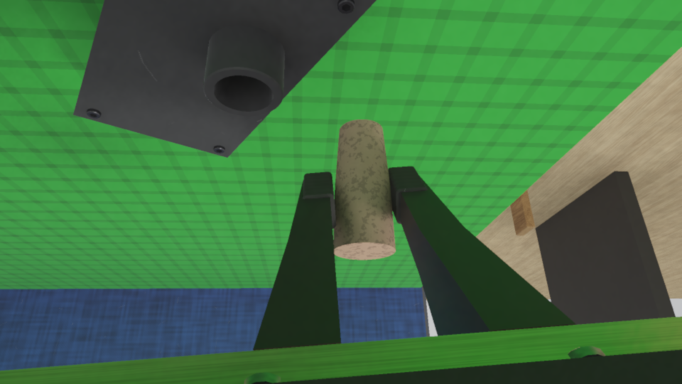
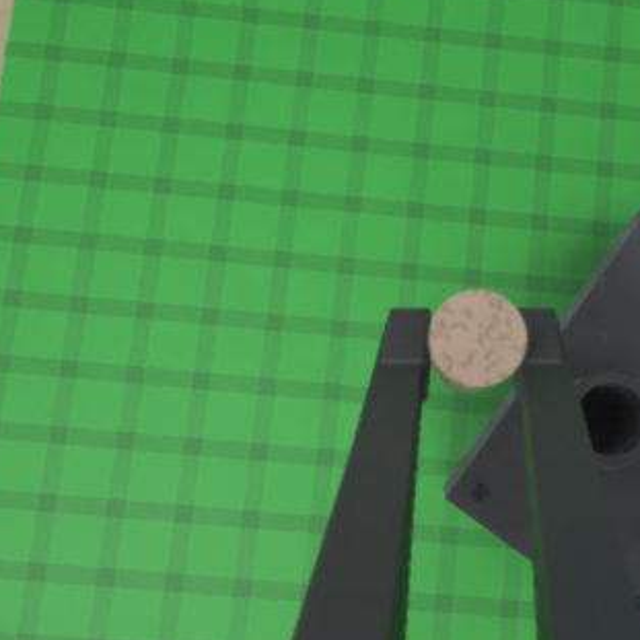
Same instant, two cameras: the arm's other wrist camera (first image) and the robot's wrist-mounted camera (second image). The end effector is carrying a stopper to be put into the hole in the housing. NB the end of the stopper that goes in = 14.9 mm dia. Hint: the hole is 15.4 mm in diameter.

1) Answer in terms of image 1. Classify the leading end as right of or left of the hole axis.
right
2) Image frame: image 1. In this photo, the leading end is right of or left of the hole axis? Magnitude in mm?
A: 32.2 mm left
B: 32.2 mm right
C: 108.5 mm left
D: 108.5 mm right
B
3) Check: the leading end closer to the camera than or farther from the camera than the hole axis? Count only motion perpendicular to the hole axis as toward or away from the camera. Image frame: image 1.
farther
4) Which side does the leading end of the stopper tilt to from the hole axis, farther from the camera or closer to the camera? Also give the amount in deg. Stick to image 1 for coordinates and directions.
closer, 1°
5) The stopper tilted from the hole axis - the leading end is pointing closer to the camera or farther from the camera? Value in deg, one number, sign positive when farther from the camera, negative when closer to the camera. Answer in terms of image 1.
-1
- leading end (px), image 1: [360, 131]
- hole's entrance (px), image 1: [243, 94]
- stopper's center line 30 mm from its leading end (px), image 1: [363, 231]
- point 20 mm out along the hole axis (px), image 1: [238, 161]
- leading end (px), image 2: [465, 361]
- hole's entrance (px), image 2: [611, 419]
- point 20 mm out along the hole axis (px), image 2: [636, 418]
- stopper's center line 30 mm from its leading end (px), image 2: [475, 342]
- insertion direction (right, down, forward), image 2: [-0.05, 0.13, 0.99]
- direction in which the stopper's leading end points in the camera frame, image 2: [-0.07, 0.15, 0.99]
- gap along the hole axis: 4.6 mm
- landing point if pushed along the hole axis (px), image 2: [464, 363]
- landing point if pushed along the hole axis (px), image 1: [360, 117]
